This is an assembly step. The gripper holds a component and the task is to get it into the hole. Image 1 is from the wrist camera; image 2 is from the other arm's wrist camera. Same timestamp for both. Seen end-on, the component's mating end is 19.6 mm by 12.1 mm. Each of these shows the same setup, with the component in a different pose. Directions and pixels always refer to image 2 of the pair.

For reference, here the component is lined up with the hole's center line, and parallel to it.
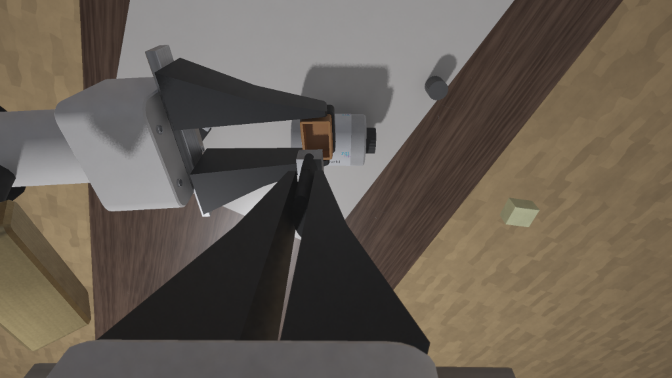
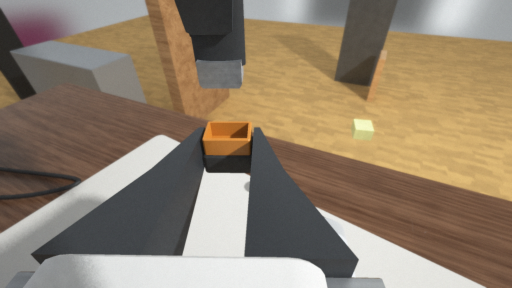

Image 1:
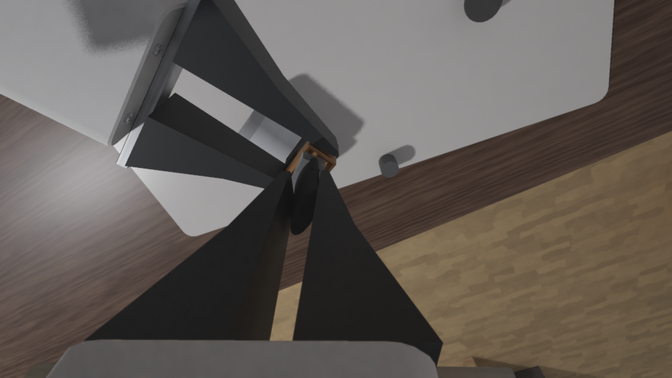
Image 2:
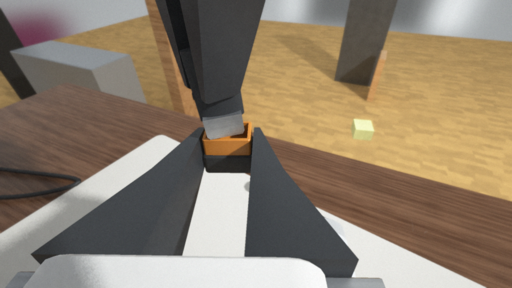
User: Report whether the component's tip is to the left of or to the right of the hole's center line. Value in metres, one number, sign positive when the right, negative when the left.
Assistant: -0.0010

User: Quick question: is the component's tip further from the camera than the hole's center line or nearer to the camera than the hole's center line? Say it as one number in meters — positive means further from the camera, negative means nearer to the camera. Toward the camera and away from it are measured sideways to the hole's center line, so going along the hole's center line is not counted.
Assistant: -0.0021

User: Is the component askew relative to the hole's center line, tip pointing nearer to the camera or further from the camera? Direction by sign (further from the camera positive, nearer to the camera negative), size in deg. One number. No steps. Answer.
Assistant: -0.9
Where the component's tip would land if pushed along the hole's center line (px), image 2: (226, 132)
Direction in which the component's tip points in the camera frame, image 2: [0.11, 0.77, 0.62]
